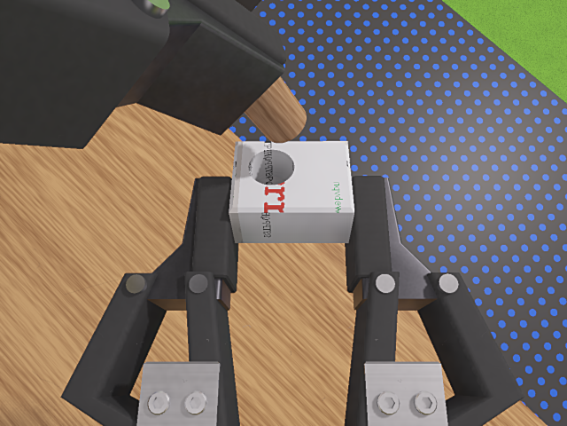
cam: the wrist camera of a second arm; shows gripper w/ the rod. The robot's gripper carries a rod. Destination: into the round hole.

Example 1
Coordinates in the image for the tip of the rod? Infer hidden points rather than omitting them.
(286, 124)
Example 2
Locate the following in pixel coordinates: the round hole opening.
(271, 166)
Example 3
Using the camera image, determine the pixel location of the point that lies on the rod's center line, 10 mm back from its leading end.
(267, 101)
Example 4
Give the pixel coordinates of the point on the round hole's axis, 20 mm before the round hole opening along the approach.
(268, 110)
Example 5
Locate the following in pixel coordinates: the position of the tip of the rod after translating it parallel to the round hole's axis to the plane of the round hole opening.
(287, 154)
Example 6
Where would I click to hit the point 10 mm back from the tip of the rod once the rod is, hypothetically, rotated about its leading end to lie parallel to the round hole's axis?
(286, 94)
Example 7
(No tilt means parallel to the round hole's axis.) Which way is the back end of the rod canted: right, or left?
It's canted left.
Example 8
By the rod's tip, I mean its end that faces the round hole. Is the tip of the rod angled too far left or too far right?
Too far right
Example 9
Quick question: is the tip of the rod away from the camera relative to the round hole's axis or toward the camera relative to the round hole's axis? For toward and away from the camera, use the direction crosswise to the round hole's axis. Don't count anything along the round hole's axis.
Away
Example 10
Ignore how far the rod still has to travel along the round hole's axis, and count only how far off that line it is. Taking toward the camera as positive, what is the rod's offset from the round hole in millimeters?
-4.1 mm
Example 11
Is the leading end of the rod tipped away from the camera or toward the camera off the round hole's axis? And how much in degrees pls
Away, 6 degrees
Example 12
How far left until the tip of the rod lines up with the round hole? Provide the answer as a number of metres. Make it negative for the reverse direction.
0.0043
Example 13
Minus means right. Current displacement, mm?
-4.3 mm
